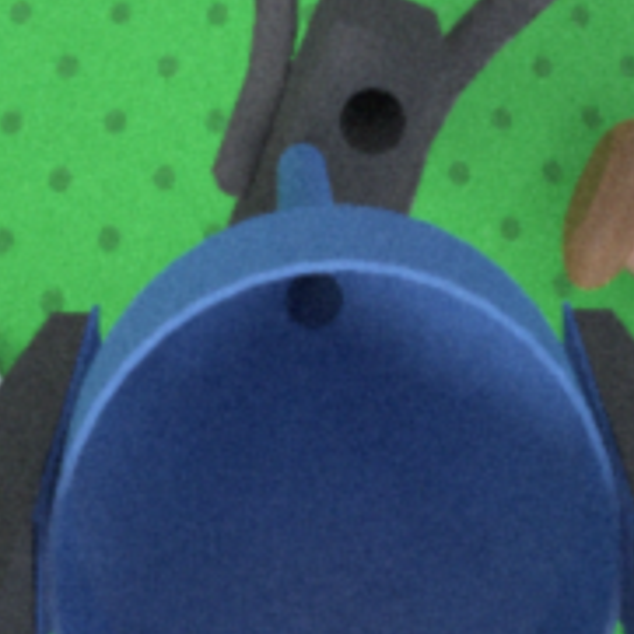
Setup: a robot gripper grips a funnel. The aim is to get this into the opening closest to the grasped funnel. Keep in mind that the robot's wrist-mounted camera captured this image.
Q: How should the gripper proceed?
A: Tilt the funnel's tail end 2° to the left, pivoting on its tip. Move the funnel 10.8 mm to the right and 4.1 mm toward the viewer. Then slide it straight in.
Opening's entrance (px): (372, 121)
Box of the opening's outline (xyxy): [339, 87, 406, 155]
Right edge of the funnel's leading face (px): (325, 165)
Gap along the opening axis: 3.8 mm
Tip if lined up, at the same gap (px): (374, 133)
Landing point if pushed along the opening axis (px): (301, 155)
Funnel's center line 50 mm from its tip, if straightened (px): (305, 402)
